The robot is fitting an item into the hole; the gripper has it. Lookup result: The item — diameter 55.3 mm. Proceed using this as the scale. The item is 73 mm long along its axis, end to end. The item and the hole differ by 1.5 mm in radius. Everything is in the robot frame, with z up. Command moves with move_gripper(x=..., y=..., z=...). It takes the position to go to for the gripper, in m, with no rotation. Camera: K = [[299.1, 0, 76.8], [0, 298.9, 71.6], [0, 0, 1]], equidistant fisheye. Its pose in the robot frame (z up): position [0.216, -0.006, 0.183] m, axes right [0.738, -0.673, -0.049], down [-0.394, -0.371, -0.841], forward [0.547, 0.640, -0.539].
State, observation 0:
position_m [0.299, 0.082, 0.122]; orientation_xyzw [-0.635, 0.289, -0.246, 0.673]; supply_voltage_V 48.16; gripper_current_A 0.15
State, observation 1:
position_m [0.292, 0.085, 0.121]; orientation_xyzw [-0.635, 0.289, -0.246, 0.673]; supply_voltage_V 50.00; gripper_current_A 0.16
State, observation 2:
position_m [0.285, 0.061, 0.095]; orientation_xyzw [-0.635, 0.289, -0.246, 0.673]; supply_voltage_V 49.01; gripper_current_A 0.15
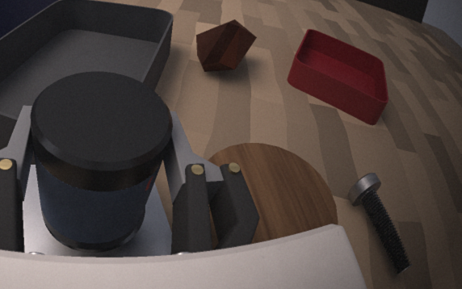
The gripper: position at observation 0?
[0.299, 0.082, 0.122]
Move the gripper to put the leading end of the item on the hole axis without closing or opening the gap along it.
move_gripper(x=0.287, y=0.061, z=0.095)
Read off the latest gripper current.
0.15 A
